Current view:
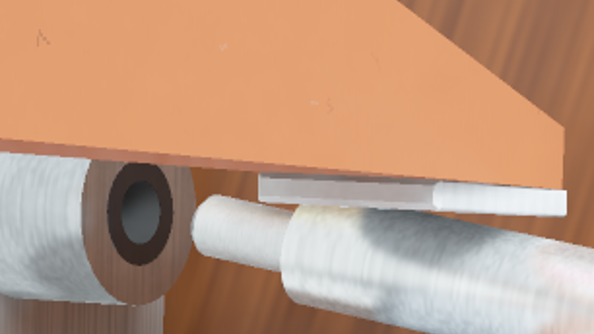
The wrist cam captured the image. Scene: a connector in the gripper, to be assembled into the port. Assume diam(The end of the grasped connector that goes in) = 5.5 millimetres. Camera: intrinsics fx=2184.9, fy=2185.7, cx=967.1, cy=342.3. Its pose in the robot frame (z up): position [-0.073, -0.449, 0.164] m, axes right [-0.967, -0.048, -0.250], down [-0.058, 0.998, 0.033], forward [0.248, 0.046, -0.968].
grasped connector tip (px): (204, 223)
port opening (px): (140, 212)
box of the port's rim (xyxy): [120, 180, 159, 243]
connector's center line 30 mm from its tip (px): (509, 290)
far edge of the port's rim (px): (159, 213)
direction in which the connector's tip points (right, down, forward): [-0.95, -0.21, 0.23]
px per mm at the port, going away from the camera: 6.9
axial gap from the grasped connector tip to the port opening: 6.8 mm
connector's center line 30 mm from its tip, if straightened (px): (513, 238)
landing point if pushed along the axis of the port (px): (137, 220)
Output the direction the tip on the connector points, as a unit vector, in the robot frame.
[0.99, -0.15, 0.01]
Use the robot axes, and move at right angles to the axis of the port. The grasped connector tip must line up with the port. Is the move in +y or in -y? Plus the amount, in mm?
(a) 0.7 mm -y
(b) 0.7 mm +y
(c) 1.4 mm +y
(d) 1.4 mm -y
a
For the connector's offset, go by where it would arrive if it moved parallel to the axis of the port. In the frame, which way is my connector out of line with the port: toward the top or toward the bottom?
bottom
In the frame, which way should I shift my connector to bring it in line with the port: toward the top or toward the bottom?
top
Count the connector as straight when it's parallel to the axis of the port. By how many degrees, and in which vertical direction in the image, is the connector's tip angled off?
9° up
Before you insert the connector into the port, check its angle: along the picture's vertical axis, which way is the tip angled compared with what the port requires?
Up
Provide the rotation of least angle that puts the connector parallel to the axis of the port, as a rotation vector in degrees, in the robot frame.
[0, 1, 9]
